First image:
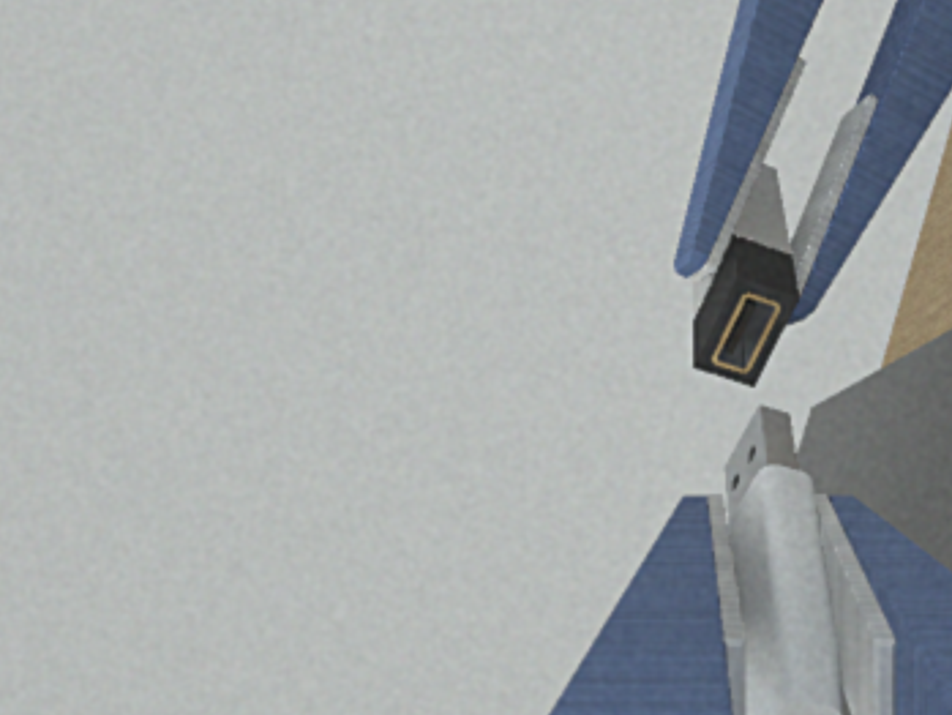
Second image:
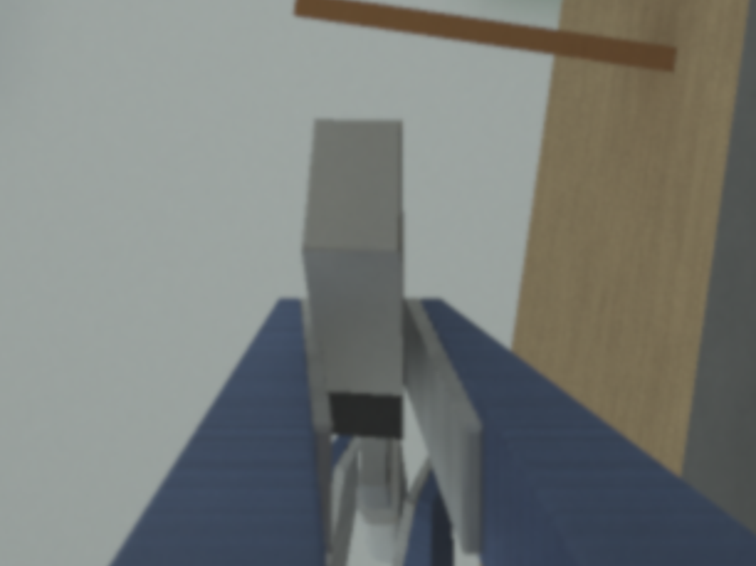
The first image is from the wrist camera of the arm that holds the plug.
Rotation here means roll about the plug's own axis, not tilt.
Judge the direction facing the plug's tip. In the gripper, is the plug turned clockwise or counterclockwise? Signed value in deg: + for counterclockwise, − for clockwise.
20.9
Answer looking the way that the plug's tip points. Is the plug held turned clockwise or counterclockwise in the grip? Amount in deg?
Clockwise, 20.9 degrees
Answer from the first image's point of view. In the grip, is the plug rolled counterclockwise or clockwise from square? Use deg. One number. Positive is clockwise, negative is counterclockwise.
20.9
